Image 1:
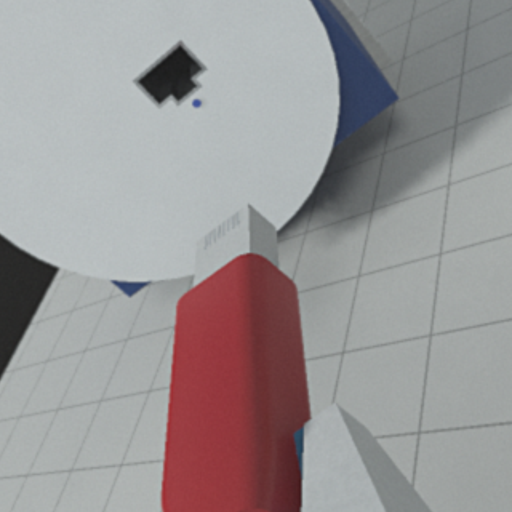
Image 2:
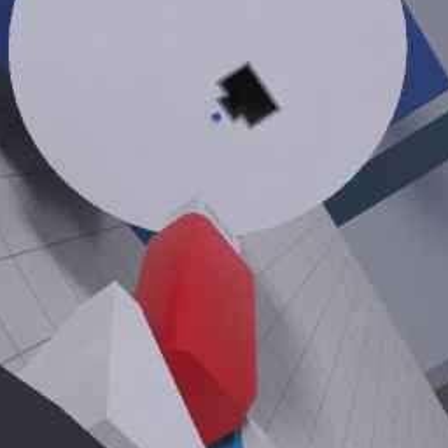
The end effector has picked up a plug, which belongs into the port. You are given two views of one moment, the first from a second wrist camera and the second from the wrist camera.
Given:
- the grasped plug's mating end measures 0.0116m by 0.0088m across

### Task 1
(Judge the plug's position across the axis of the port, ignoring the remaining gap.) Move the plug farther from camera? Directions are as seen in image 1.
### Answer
No
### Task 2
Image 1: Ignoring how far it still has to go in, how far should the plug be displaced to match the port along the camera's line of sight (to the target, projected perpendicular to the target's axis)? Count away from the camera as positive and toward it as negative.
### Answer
-10.7 mm
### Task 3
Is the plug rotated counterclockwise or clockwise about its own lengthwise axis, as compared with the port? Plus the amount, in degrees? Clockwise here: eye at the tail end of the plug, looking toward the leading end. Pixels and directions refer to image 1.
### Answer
counterclockwise, 4°
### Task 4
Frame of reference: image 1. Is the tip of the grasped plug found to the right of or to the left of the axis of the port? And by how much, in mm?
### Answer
right, 9.1 mm
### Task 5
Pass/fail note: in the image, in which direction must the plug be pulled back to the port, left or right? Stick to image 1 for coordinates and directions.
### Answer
Left
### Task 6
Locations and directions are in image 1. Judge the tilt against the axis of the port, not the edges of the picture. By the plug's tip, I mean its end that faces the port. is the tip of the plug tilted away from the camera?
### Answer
no
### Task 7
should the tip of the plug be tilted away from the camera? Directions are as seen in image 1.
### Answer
yes
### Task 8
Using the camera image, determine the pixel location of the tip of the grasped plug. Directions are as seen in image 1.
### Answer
(235, 233)
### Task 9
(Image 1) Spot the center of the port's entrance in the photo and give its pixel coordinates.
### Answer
(169, 75)
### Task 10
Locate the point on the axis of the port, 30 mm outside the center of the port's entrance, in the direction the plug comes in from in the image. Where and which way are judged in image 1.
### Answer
(171, 139)
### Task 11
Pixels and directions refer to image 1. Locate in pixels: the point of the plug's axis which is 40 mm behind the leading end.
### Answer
(237, 438)
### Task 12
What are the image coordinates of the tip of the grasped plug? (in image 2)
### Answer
(204, 227)
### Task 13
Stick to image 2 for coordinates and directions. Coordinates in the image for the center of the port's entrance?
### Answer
(249, 95)
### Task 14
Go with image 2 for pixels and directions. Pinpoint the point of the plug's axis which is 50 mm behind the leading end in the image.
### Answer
(187, 384)
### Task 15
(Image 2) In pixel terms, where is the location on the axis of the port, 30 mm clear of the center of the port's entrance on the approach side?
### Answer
(261, 147)
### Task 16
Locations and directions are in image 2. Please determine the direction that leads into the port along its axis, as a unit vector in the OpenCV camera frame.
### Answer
[0.00, -0.42, 0.91]
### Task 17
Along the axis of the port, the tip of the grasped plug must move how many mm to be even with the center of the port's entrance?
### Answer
45.1 mm
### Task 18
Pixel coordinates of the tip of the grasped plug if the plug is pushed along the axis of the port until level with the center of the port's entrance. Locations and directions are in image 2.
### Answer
(198, 134)
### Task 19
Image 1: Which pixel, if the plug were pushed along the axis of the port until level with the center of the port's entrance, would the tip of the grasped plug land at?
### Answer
(217, 117)
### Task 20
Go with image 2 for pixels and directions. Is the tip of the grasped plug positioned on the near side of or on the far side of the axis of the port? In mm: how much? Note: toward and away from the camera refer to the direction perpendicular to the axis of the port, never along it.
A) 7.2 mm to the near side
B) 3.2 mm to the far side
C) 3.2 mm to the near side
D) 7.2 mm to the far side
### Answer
D
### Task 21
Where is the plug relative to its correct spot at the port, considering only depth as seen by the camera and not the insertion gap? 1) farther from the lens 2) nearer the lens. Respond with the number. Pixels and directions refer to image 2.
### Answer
1
